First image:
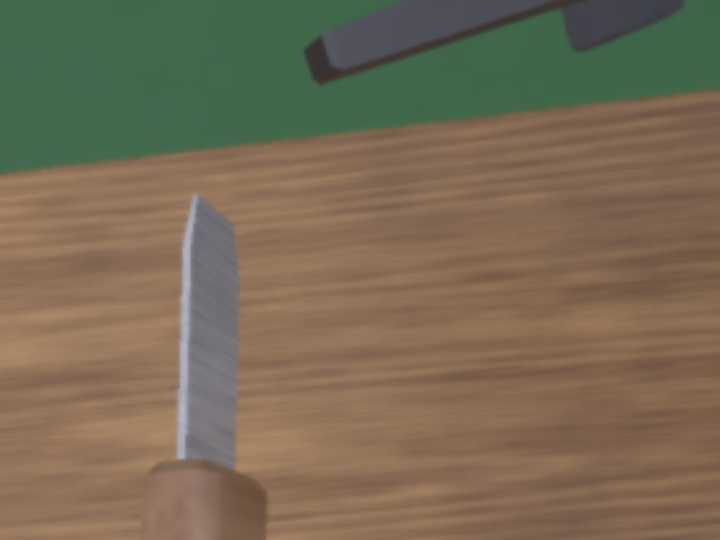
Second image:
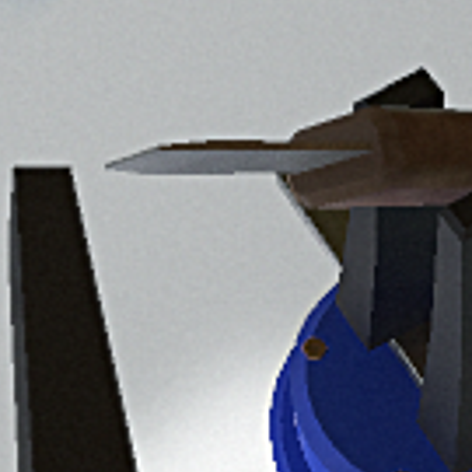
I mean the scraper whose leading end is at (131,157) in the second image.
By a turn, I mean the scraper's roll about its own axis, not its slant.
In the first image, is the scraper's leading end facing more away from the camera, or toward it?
Away
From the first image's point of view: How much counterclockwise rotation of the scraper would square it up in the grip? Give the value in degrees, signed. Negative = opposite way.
-30
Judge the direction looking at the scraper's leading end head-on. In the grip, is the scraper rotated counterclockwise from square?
No
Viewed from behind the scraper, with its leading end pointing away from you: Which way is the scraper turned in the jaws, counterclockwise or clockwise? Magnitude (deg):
30 degrees counterclockwise
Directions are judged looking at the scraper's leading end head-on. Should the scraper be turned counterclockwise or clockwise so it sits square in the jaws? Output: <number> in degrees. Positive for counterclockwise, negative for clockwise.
30
